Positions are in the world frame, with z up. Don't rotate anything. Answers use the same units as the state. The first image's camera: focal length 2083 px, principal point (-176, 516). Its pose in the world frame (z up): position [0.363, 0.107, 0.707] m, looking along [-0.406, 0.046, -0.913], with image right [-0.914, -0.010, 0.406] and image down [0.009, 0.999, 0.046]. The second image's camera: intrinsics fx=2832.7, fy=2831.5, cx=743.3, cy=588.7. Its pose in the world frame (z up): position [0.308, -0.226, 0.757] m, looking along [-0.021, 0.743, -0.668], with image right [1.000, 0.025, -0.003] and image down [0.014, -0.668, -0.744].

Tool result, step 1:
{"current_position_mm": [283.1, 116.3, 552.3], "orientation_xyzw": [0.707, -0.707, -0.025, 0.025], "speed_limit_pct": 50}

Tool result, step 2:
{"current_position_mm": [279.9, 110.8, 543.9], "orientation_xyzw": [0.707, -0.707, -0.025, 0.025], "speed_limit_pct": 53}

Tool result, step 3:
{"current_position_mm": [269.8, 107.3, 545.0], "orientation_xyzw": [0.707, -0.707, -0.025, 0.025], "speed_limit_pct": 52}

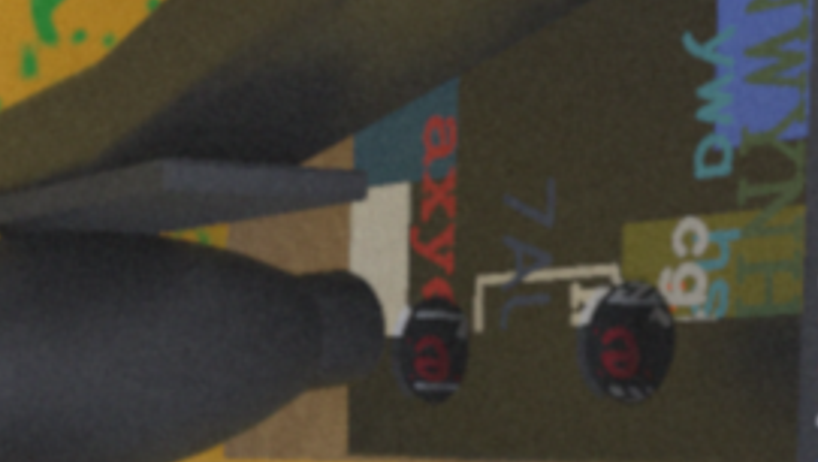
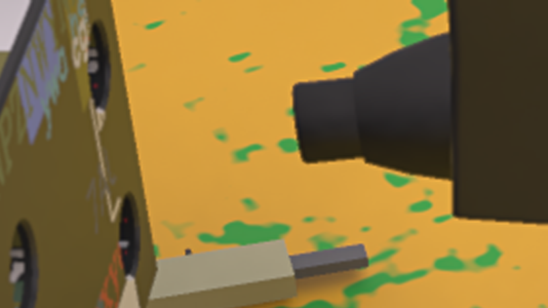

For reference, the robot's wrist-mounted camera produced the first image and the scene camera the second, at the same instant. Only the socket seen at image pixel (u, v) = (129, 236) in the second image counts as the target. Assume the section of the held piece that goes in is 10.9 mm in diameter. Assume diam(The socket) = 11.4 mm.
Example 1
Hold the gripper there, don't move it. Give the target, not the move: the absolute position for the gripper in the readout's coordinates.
[269.8, 107.3, 545.0]

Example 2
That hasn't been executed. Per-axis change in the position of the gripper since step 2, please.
[-10.1, -3.5, 1.1]

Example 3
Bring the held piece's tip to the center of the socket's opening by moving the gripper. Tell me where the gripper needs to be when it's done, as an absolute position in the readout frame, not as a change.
[244.0, 108.2, 525.7]
